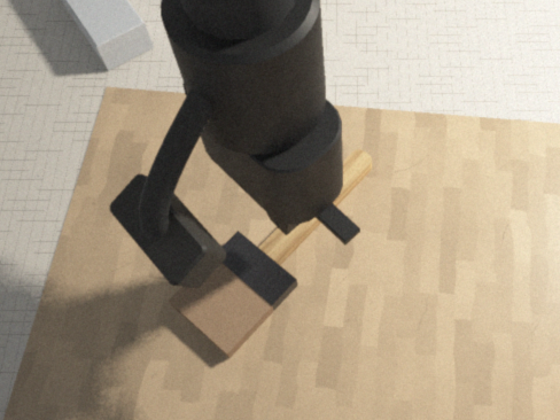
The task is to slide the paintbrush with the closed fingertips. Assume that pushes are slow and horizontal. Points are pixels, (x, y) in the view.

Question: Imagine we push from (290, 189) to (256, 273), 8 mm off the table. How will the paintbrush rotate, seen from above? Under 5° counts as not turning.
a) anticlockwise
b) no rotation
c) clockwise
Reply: b
